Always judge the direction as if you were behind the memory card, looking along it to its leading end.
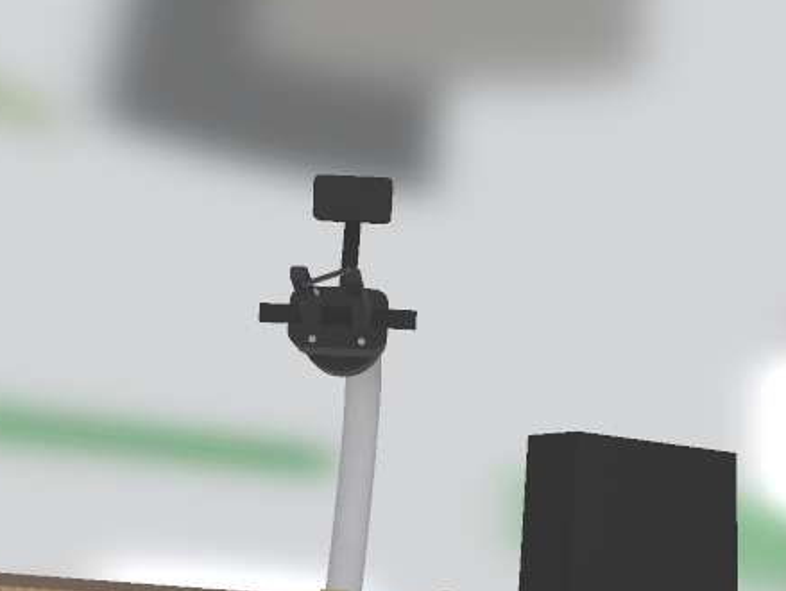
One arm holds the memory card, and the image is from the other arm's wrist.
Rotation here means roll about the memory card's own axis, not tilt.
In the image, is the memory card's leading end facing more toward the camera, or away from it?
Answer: Toward
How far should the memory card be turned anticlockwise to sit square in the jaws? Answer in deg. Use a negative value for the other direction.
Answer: +21
